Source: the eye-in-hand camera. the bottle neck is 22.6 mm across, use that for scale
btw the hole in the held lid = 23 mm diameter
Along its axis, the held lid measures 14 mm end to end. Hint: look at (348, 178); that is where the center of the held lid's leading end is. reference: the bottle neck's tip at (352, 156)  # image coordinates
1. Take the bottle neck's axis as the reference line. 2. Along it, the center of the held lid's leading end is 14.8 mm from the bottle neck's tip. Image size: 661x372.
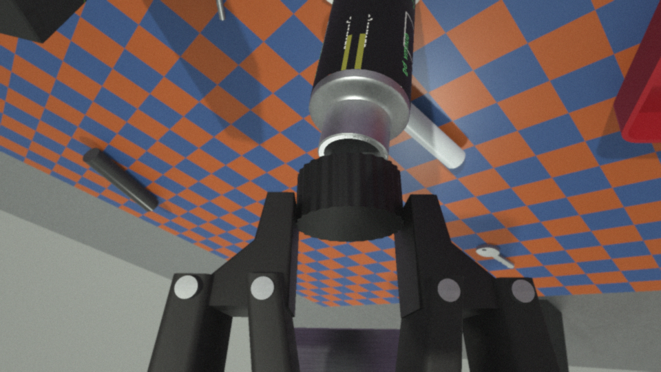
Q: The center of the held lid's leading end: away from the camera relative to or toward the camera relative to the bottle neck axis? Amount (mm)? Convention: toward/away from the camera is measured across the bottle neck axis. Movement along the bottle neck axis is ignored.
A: 10.9 mm toward
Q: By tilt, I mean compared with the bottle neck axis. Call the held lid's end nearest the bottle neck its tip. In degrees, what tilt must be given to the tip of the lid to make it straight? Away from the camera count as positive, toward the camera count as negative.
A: +5°
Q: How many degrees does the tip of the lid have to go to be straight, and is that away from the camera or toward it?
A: 5°, away from the camera
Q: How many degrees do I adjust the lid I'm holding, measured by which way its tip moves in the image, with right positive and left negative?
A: 8°
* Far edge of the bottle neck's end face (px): (349, 174)
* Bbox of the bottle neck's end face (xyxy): [319, 135, 386, 175]
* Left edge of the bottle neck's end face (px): (318, 152)
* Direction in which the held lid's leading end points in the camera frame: [0.01, -0.90, 0.43]
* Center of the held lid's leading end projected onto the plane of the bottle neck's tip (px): (354, 135)
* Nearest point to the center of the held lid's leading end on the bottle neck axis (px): (346, 197)
